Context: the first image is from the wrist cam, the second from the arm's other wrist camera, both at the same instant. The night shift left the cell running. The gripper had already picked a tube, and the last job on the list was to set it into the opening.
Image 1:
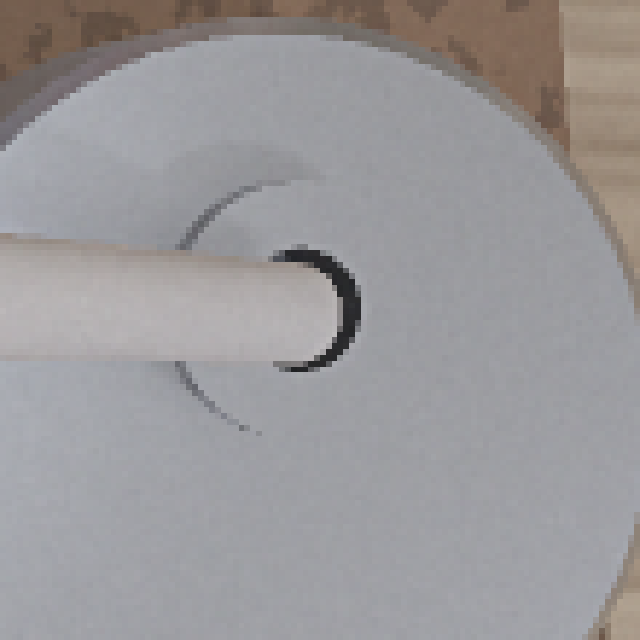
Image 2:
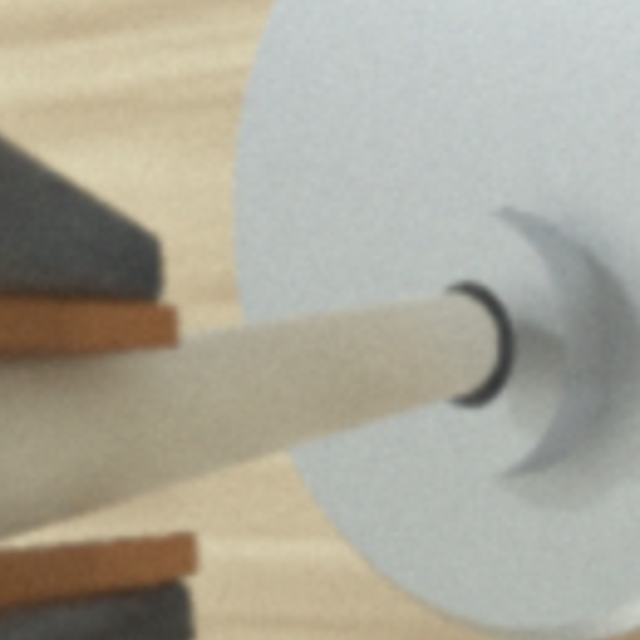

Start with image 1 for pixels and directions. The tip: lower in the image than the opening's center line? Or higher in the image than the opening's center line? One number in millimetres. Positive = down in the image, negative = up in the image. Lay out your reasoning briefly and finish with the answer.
Tip at (294, 313), opening at (301, 310)
Gap along the axis ≈ 3.6 mm
Pushed straight in, it lands at (282, 311)
Its miss has a component of 1.1 px down in the image
Scale that way ≈ 13.24 px/mm
Offset = 1.1 / 13.24 = 0.1 mm
So: 0.1

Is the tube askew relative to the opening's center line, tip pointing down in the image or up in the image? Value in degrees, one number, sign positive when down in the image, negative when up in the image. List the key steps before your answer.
Tip at (294, 313)
30 mm back along its center line: (134, 304)
If it were straight, that would be at (402, 332)
The difference has a component of 28.6 px up in the image
At about 15.32 px/mm, that's 28.6 / 15.32 = 1.9 mm
Its rear end leans asin(1.9 / 30) = 4° that way, so its tip points down in the image
So: 4
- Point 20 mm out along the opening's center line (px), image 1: (369, 321)
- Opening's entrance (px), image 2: (468, 345)
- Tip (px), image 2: (446, 344)
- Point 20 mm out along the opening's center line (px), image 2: (259, 356)
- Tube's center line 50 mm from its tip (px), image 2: (271, 386)
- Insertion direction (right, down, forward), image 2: [0.62, -0.04, 0.78]
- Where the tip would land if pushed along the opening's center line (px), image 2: (482, 342)
